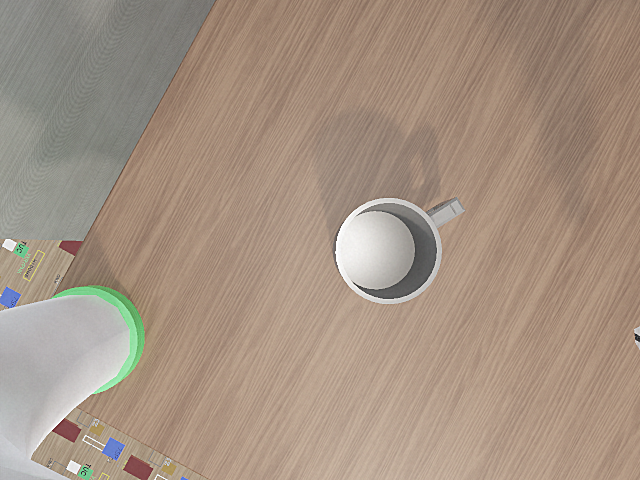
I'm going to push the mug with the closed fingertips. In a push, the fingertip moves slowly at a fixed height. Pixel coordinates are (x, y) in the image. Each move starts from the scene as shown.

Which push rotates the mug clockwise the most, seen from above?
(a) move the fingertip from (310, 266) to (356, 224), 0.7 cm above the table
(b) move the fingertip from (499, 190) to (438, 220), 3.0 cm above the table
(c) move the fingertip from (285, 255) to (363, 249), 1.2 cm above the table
(a)
